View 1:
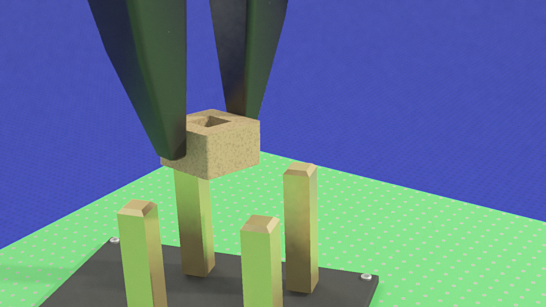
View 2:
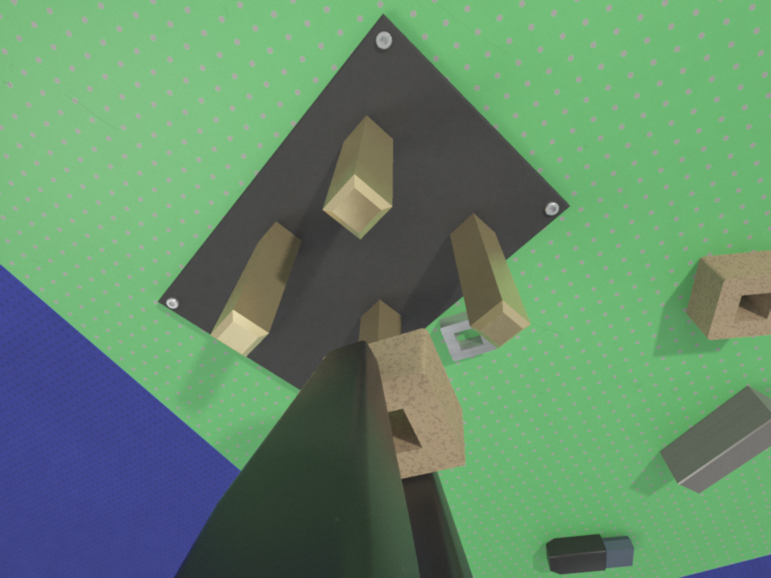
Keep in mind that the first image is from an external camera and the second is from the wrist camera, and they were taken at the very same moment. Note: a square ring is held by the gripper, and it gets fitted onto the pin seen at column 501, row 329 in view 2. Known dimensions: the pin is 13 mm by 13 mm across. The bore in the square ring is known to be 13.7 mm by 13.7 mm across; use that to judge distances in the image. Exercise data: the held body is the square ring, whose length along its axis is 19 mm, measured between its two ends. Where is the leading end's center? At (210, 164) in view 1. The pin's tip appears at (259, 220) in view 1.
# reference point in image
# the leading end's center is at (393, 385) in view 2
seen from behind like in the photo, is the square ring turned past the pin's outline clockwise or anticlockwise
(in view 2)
clockwise
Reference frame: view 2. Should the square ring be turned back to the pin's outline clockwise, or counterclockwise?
counterclockwise
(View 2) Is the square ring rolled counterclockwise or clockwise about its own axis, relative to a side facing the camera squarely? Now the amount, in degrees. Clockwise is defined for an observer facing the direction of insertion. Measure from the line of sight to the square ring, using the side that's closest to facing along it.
Counterclockwise, 27.6°
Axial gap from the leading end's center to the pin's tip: 0.0145 m
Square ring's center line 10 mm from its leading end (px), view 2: (390, 409)
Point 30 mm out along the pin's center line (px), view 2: (523, 403)
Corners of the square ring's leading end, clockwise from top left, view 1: (159, 164), (213, 149), (261, 163), (207, 180)
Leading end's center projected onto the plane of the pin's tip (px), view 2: (393, 352)
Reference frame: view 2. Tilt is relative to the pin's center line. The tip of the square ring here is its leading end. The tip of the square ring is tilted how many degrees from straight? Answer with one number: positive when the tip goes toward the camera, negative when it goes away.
-4.6°
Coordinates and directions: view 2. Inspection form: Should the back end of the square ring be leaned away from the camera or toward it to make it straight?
The back end should be leaned 4.6° away from the camera.
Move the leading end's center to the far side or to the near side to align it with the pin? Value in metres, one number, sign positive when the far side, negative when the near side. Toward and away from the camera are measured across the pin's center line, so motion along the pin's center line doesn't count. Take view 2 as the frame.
-0.0035
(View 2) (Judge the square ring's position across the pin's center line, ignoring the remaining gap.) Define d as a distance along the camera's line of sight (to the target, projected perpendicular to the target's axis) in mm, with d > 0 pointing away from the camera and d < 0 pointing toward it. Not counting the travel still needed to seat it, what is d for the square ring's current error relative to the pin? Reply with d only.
3.5
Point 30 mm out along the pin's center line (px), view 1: (256, 153)
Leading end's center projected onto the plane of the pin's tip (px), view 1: (212, 194)
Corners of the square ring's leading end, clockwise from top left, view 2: (320, 357), (426, 326), (463, 412), (365, 436)
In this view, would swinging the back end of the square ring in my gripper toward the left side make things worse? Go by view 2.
Yes
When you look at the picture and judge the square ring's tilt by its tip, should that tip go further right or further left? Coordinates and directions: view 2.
The tip should go further left.
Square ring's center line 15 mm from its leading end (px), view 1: (209, 130)
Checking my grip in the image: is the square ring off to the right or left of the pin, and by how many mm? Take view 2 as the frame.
Left, 33.2 mm
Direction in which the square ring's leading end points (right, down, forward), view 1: [0.00, 0.95, 0.30]
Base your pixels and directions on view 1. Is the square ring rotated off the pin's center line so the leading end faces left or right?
Left
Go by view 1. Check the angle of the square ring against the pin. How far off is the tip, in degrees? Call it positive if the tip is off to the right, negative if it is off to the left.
-2.1°
